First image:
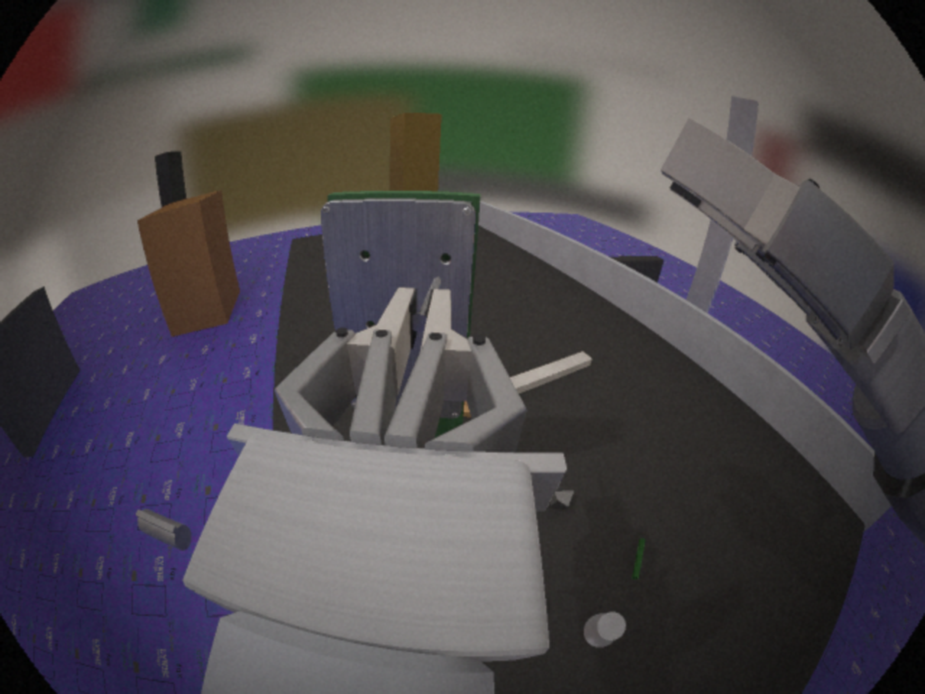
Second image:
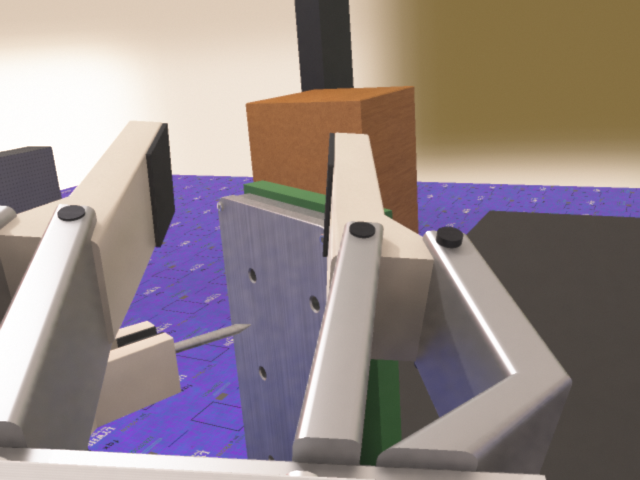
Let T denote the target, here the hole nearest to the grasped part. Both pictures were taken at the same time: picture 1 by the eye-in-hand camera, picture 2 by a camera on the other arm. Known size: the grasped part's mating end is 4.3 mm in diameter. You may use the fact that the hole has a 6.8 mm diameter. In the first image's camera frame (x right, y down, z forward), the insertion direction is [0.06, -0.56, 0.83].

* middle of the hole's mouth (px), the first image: [445, 258]
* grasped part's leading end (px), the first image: [439, 276]
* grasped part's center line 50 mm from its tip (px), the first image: [421, 318]
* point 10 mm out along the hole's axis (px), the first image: [444, 263]
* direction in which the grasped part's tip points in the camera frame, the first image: [0.10, -0.56, 0.83]
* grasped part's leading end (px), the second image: [250, 324]
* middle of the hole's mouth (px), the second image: [314, 304]
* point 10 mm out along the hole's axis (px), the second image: [296, 310]
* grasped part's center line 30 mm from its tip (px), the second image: [185, 345]
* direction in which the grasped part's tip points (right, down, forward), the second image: [0.83, -0.22, 0.52]
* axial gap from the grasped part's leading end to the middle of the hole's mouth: 33.8 mm
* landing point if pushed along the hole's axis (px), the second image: [314, 303]
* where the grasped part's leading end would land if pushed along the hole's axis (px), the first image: [445, 258]

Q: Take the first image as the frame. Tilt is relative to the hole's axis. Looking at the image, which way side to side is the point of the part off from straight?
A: Right

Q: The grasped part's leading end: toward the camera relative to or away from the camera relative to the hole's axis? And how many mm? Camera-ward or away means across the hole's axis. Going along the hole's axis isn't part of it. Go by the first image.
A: 0.0 mm
